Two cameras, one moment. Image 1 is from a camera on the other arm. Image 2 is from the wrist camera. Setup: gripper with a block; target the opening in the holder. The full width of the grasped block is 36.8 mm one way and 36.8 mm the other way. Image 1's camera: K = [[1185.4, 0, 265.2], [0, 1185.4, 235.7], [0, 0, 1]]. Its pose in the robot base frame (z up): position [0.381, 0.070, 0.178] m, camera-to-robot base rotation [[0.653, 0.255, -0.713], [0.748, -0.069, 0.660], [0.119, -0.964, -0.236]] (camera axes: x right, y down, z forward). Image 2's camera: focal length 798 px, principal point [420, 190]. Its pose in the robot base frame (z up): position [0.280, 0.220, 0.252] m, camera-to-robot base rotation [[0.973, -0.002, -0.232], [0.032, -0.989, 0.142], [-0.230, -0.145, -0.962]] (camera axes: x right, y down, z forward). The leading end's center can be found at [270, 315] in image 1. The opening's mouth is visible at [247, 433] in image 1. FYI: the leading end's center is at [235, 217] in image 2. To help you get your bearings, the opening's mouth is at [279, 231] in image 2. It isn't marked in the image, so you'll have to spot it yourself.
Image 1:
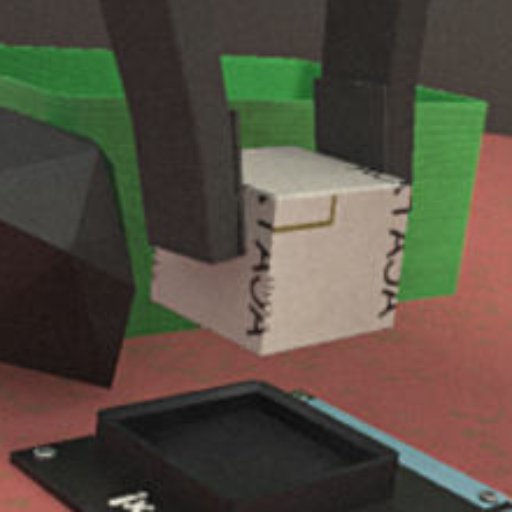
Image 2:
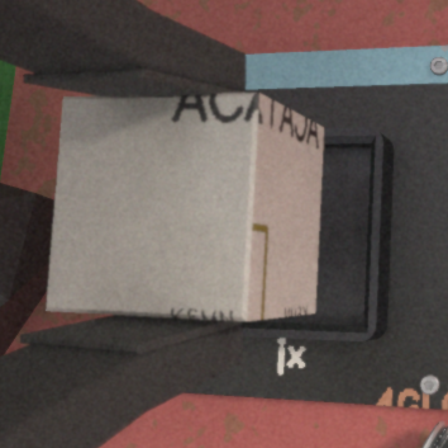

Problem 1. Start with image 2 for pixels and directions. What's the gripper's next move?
Swing the block's rear end 2° up in the image, pivoting on its leading end. Move the block 2.4 mm away from the camera. Then slide it straight in.
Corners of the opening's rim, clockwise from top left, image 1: [112, 414], [258, 384], [384, 452], [235, 493]
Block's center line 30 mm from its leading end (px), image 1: [284, 178]
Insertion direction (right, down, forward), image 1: [-0.12, 0.96, 0.24]
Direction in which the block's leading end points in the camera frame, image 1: [-0.09, 0.96, 0.26]
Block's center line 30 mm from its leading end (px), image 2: [155, 204]
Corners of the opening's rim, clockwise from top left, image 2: [204, 144], [369, 141], [361, 326], [191, 319]
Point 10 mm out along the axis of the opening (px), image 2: [261, 227]
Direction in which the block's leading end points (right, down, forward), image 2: [0.23, 0.11, 0.97]
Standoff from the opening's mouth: 28.1 mm
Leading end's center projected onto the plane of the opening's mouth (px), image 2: [289, 231]
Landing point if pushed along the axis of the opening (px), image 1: [255, 437]
